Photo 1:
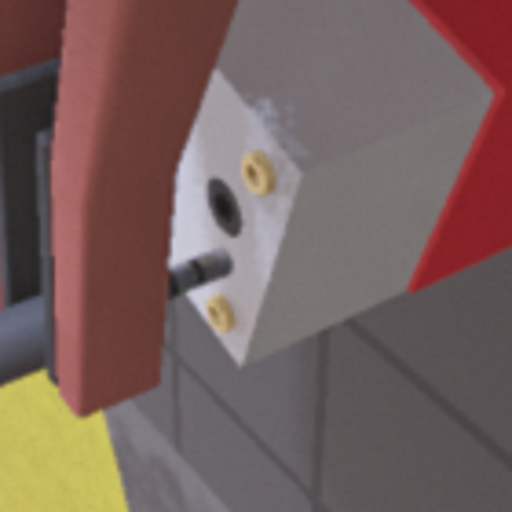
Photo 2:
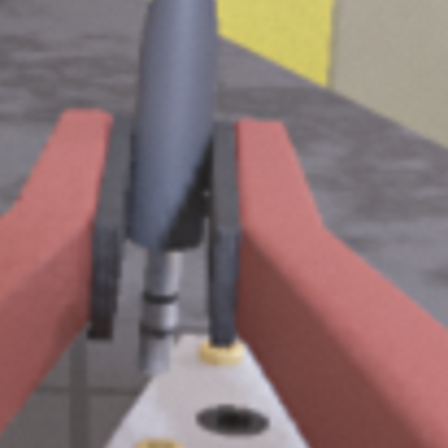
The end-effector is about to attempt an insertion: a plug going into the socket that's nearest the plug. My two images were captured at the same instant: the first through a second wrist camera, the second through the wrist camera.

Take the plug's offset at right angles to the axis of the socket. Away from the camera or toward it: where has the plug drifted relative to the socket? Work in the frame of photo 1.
Toward it
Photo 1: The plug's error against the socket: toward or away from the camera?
Toward
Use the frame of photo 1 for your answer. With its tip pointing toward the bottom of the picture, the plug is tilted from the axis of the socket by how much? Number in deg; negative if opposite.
2
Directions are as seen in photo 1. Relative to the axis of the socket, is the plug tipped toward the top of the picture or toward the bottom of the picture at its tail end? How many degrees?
up, 2 degrees
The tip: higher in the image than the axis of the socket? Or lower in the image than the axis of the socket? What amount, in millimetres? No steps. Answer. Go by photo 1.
lower, 5.8 mm
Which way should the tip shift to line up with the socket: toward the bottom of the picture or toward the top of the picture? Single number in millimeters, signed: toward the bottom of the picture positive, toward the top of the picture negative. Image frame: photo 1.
-5.8
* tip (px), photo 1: (228, 259)
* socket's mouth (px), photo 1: (224, 207)
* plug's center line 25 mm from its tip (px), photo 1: (33, 336)
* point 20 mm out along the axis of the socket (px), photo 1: (78, 268)
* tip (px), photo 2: (154, 370)
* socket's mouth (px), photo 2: (232, 421)
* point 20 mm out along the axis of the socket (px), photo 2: (245, 231)
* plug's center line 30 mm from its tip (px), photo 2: (177, 81)
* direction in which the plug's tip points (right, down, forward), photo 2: [-0.07, 0.97, 0.21]
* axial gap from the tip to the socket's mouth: 5.0 mm
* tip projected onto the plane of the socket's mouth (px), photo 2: (151, 416)
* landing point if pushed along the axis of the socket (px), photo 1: (264, 244)
